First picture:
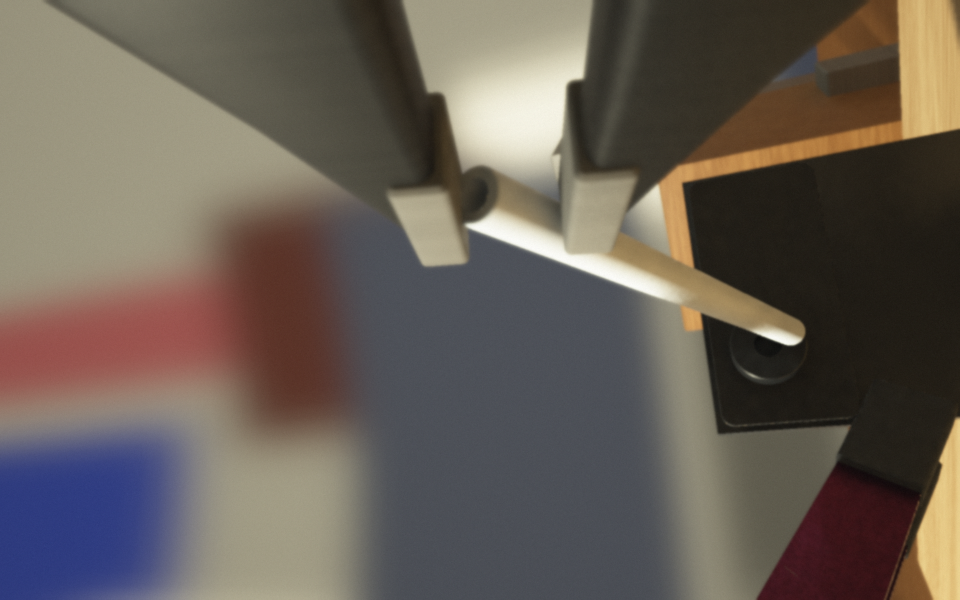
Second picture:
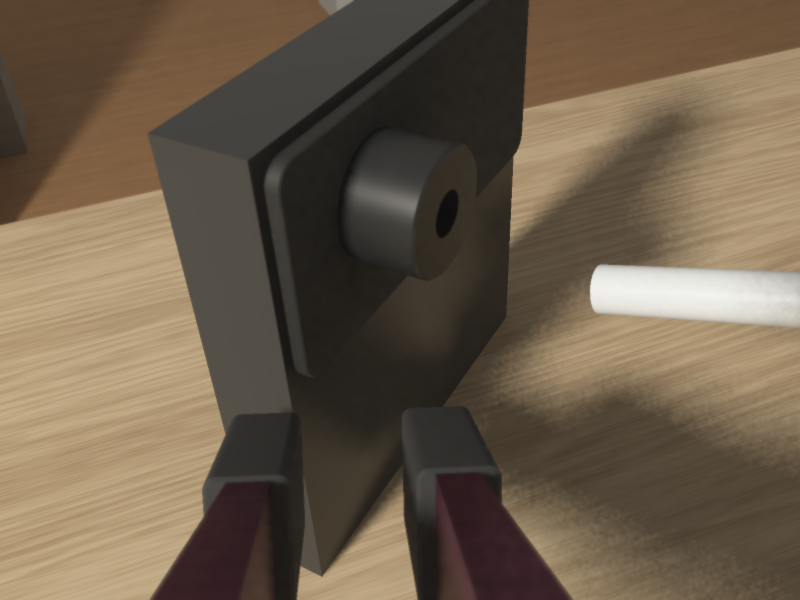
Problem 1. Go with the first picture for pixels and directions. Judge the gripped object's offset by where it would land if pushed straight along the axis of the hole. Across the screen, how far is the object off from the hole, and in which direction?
5 mm to the right
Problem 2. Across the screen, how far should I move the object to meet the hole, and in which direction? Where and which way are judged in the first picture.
5 mm to the left
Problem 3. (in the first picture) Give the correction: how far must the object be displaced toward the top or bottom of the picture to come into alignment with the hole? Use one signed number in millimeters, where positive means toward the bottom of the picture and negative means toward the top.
-1 mm
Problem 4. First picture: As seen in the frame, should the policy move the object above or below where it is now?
Above
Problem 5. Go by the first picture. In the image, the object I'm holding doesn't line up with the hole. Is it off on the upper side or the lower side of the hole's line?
lower
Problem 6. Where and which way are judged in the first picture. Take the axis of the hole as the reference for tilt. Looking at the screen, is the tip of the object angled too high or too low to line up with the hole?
Too high
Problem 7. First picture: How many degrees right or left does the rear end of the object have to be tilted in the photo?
17° right.
